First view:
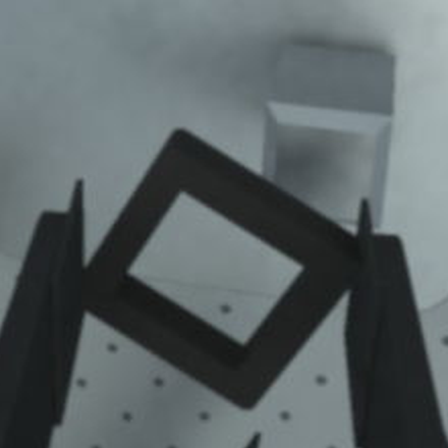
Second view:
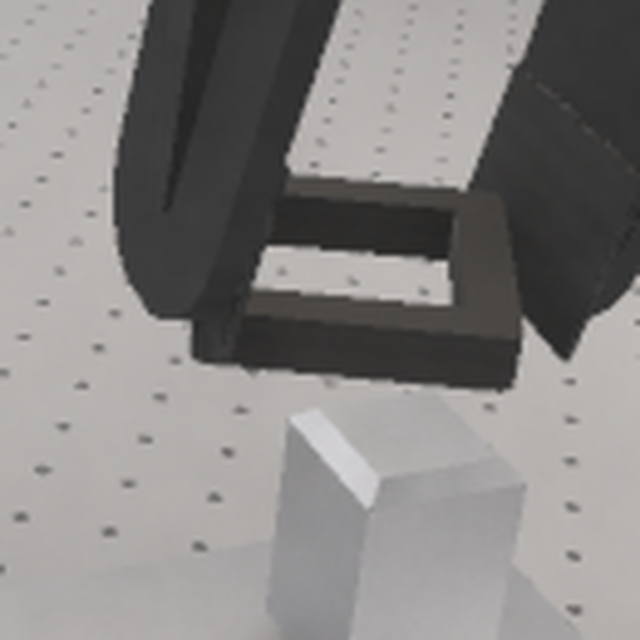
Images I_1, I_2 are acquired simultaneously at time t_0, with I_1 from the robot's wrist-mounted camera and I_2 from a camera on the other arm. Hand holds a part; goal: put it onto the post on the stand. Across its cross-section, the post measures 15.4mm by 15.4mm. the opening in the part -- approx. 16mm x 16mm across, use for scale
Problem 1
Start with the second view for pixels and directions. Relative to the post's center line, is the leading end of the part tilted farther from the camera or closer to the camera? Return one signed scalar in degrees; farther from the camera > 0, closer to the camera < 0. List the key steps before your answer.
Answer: If it were straight, the part would be seen about 63° from end-on
It's seen about 61° from end-on
Its tail end leans 63 - 61 = 2° closer to the camera, so its leading end points farther from the camera
So: 2
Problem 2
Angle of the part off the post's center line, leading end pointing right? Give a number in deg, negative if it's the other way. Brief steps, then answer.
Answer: Leading end at [350, 300]
10 mm back along its center line: [365, 186]
If it were straight, that would be at [366, 184]
The difference has a component of 0.4 px left
At about 13.14 px/mm, that's 0.4 / 13.14 = 0.0 mm
Its tail end leans asin(0.0 / 10) = 0° that way
So: 0
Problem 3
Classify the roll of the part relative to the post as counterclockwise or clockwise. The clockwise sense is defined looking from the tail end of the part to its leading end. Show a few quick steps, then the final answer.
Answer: Across its leading end, its midline runs from [199, 285] to [503, 314]
Matched to the post, that would run from [211, 322] to [482, 279]
So it's rolled about 27° clockwise
So: clockwise
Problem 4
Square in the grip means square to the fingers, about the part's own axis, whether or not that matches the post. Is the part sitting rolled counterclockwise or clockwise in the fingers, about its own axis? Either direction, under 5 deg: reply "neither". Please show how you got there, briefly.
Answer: Across its leading end, its midline runs from [199, 285] to [503, 314]
Square in the fingers, that would run from [211, 322] to [482, 279]
So it's rolled about 27° clockwise
So: clockwise
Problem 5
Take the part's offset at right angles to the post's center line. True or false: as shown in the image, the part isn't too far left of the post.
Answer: False
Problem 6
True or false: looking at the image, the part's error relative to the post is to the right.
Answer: False
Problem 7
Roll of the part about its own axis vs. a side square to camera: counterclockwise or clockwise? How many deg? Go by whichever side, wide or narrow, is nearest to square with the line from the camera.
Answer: 4 deg counterclockwise
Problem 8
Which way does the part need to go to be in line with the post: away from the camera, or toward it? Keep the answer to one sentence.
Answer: It needs to go away from the camera.
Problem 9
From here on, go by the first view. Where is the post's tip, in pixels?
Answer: [322, 172]
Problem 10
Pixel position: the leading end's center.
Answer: [218, 259]
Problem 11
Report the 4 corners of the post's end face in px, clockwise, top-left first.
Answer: [278, 122], [376, 134], [366, 221], [271, 208]
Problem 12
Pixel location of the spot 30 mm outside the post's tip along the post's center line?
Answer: [299, 310]
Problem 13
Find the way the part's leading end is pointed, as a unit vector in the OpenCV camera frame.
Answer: [0.24, -0.34, 0.91]
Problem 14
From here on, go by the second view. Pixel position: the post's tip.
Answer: [408, 432]
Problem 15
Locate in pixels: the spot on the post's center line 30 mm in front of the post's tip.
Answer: [458, 110]
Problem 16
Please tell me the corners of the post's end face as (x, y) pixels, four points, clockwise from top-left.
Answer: [317, 408], [433, 390], [501, 457], [380, 478]
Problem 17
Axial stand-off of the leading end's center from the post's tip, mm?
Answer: 16.4 mm
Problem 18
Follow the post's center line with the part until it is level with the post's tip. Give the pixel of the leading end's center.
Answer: [327, 474]
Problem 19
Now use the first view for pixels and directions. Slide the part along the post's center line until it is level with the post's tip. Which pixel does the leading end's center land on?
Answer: [240, 191]
